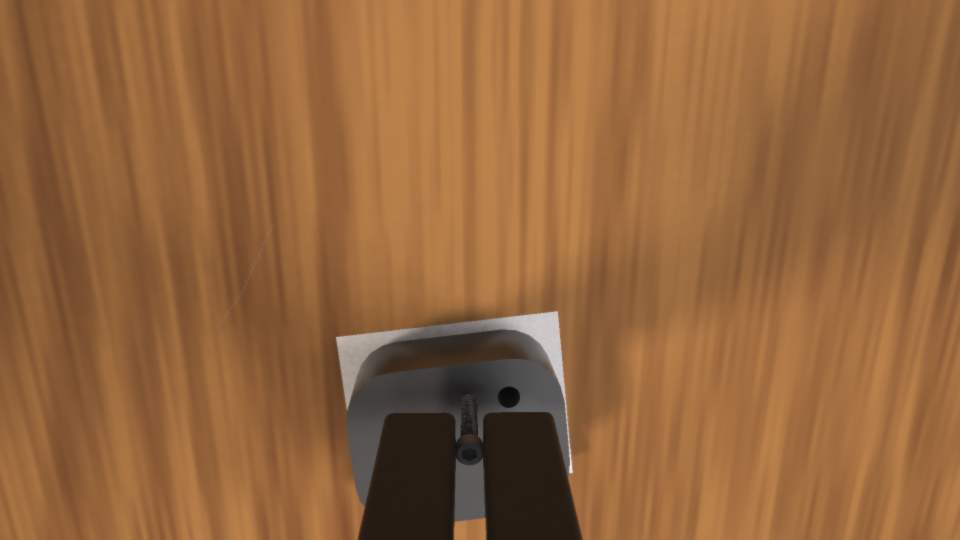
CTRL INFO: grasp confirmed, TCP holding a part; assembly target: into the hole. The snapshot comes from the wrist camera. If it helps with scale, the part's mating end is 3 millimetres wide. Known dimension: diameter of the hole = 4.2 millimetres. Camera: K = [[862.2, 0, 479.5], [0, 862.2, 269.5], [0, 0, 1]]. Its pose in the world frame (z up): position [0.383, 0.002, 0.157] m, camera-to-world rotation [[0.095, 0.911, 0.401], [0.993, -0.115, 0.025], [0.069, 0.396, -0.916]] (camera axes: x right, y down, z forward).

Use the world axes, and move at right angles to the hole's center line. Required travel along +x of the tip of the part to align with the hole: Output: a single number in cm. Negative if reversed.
0.06

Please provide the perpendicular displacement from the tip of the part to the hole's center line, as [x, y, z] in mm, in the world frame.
[0.6, 7.4, 0.1]

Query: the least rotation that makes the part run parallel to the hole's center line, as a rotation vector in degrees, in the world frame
[-3, -8, -1]

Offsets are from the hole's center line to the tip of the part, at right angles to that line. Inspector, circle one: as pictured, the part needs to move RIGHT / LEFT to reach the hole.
Right

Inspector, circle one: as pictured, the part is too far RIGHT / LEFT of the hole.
Left

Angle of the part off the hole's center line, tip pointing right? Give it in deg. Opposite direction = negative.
3

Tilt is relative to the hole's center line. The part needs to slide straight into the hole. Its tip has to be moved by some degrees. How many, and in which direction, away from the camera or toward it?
8 degrees, away from the camera.

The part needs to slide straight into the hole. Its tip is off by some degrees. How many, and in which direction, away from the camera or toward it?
8 degrees, toward the camera.
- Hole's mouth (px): (508, 397)
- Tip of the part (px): (469, 401)
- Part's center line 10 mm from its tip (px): (469, 429)
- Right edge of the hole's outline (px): (520, 395)
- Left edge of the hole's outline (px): (497, 399)
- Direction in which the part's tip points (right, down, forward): [-0.01, -0.34, 0.94]
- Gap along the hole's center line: 0.13 cm
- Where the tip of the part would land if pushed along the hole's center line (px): (468, 398)
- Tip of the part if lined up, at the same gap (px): (509, 399)
